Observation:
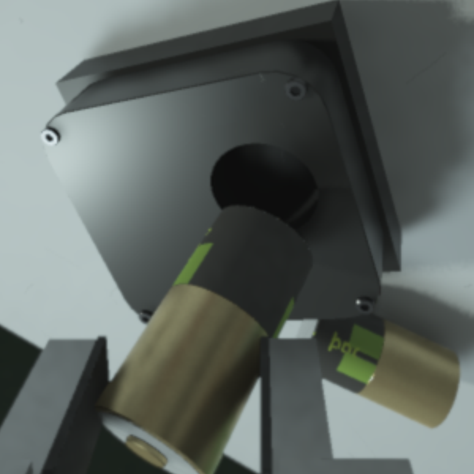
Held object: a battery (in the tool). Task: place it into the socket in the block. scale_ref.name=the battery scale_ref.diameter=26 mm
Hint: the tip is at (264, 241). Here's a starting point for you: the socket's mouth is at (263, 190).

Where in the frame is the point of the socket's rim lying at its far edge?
(249, 229)

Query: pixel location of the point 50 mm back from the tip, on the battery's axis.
(148, 447)

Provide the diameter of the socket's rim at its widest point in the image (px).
111 px

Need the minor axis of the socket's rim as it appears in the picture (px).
87 px

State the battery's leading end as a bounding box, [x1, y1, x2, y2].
[218, 204, 313, 274]

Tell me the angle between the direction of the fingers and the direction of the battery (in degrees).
40°

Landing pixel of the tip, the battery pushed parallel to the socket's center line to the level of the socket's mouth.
(271, 219)

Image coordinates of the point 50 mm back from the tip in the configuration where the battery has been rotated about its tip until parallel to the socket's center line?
(200, 436)

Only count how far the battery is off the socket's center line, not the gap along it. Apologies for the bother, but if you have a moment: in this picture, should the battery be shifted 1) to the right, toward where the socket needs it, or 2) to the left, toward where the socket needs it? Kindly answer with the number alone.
2

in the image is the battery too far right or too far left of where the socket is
too far right

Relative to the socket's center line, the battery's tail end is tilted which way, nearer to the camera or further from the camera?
further

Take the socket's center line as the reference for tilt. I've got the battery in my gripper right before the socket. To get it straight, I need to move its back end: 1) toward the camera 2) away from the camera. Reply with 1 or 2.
1

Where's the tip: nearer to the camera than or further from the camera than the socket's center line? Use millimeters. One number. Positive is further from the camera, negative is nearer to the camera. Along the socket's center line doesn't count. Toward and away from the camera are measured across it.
8.1

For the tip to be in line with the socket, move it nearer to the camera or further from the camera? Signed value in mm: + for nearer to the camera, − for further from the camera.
8.1

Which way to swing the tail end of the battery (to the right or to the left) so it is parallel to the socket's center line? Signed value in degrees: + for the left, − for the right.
-10

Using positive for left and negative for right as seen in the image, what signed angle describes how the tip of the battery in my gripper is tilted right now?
-10°
